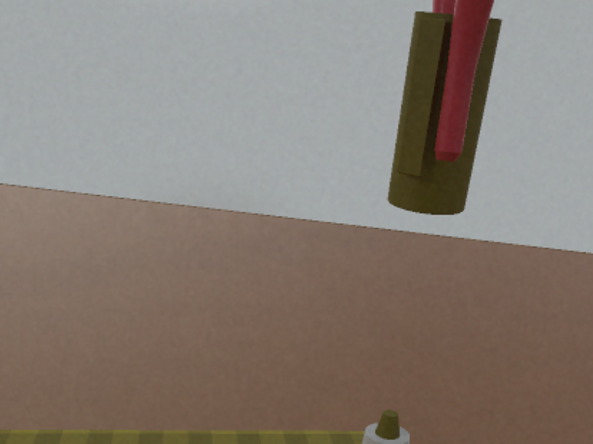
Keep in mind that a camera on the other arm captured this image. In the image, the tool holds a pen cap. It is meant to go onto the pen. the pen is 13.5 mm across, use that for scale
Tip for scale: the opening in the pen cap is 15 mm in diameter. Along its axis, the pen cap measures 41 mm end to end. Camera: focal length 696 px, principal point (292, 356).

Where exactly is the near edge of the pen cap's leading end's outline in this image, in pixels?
(424, 214)
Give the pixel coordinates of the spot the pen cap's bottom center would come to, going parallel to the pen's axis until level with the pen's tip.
(392, 411)
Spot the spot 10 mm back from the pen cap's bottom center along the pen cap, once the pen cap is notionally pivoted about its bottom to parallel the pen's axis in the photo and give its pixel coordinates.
(432, 161)
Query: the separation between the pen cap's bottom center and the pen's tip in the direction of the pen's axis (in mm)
55
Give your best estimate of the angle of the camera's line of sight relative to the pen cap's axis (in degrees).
77
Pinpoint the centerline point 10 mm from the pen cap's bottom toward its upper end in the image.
(432, 162)
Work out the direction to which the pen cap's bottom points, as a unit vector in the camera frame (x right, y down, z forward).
[-0.09, 0.89, 0.44]
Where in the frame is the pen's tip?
(390, 413)
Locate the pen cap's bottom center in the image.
(425, 204)
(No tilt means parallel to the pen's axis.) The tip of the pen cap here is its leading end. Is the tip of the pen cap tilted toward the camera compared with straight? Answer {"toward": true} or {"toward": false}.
{"toward": false}
